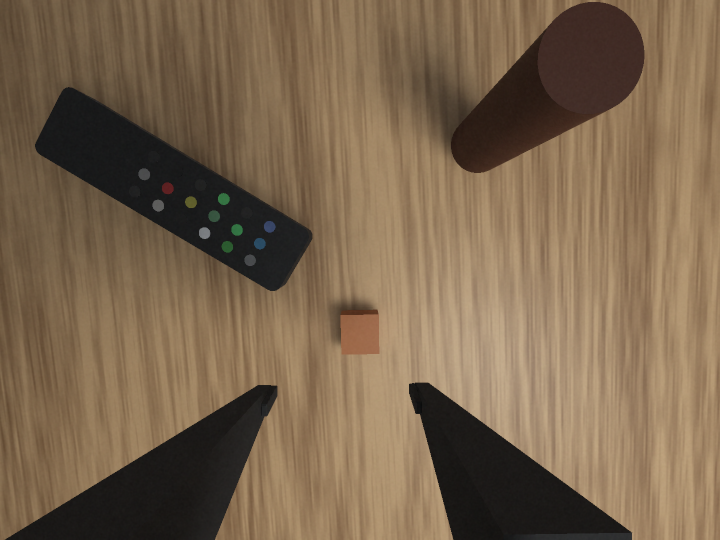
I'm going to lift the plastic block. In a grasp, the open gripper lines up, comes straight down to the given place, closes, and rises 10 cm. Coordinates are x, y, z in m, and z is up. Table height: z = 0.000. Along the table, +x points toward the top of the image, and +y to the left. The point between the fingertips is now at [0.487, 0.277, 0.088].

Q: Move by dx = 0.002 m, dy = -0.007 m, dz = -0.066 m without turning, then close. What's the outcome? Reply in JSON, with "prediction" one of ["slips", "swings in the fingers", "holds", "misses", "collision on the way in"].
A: {"prediction": "misses"}

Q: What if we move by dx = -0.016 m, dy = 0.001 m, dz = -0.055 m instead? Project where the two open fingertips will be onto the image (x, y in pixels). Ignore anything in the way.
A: [298, 376] and [394, 374]

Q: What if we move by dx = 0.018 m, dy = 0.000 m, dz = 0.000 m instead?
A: [276, 349] and [409, 347]
